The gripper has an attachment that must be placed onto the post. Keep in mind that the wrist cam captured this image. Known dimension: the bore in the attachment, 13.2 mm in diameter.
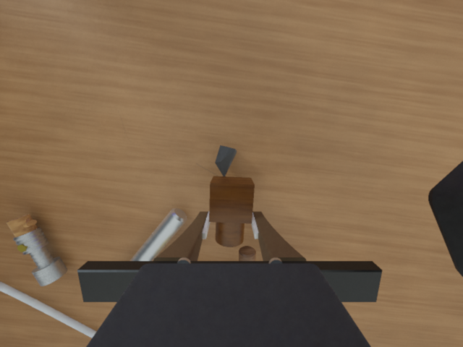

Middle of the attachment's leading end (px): [229, 239]
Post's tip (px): [247, 250]
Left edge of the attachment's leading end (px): [215, 238]
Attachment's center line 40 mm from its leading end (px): [232, 186]
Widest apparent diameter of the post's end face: 15 px
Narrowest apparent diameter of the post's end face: 9 px
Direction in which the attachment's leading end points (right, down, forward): [-0.05, 0.98, 0.19]
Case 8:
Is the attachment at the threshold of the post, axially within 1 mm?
No
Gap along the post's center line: 5.7 mm
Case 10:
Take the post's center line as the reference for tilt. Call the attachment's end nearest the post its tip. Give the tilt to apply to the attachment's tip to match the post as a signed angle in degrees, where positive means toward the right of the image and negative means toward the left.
+3°
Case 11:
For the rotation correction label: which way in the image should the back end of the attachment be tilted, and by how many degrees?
Left, 3°
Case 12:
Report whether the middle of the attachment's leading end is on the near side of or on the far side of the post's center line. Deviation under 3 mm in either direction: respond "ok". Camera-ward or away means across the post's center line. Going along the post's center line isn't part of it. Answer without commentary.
Far side
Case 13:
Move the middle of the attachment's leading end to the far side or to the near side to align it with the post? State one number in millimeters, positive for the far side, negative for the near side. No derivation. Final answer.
-4.5
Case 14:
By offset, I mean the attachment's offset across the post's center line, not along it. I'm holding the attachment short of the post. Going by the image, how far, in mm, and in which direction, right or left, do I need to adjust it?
12.9 mm, right
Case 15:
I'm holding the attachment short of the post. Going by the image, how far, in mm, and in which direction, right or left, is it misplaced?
12.9 mm, left
